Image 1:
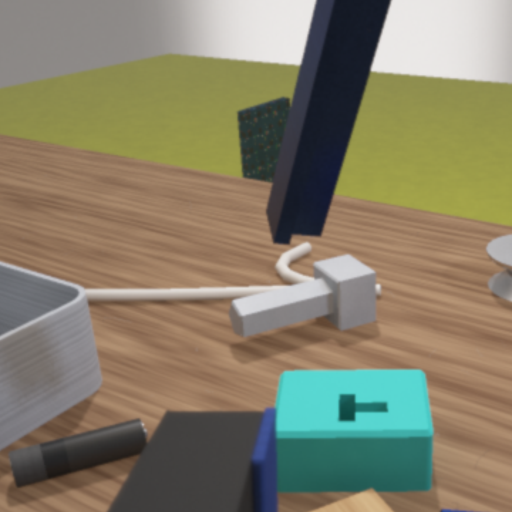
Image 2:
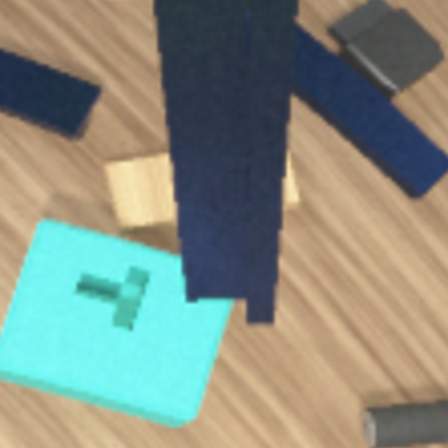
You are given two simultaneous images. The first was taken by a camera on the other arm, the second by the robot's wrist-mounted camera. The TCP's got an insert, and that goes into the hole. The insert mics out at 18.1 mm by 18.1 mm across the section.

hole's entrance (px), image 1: (363, 407)
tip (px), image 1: (294, 230)
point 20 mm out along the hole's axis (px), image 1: (362, 361)
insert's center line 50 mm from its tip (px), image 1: (328, 102)
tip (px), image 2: (229, 290)
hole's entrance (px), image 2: (110, 291)
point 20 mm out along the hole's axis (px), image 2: (115, 274)
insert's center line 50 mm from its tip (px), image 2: (227, 140)
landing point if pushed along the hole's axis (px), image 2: (180, 343)
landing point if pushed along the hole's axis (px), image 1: (303, 395)
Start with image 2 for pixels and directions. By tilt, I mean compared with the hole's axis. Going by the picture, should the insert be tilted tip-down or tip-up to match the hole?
tip-up
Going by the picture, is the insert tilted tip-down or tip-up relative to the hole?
tip-down
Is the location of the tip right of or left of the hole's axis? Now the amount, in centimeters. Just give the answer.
right, 1.97 cm
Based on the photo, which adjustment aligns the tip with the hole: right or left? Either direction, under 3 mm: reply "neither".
left
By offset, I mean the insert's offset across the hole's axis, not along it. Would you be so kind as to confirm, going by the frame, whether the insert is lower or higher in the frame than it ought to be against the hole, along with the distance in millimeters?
Lower, 14.9 mm
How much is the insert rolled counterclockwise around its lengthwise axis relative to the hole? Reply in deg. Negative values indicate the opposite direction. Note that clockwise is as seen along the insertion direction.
15
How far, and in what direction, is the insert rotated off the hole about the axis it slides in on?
15 degrees counterclockwise
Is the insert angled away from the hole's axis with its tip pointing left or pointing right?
right
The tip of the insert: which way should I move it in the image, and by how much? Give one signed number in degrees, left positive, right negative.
11°
